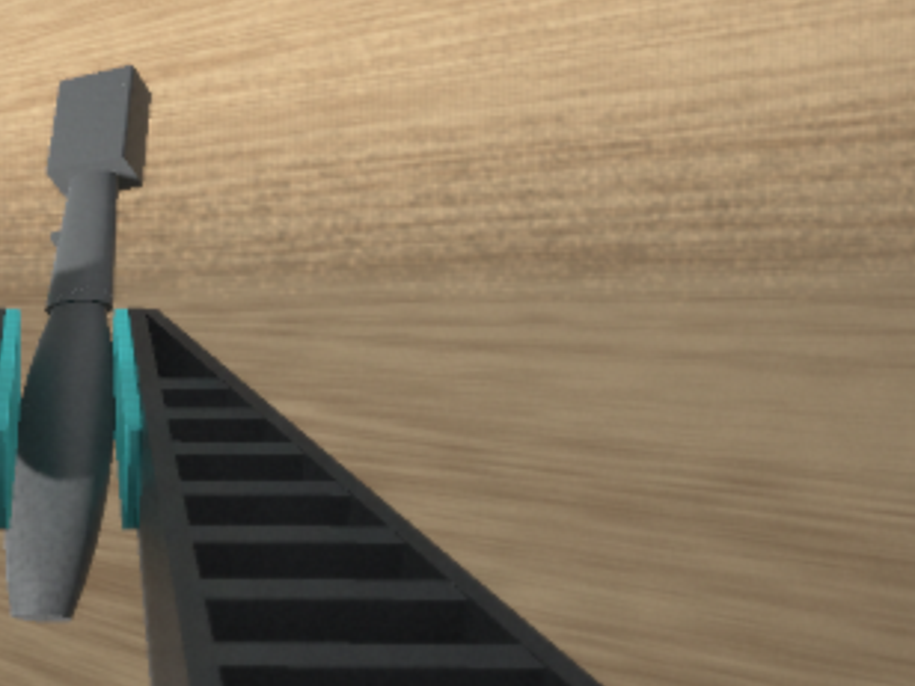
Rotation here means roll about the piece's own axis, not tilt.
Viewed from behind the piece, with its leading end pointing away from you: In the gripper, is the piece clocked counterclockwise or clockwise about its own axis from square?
counterclockwise
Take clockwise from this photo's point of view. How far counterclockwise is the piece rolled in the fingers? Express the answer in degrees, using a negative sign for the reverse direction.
+26
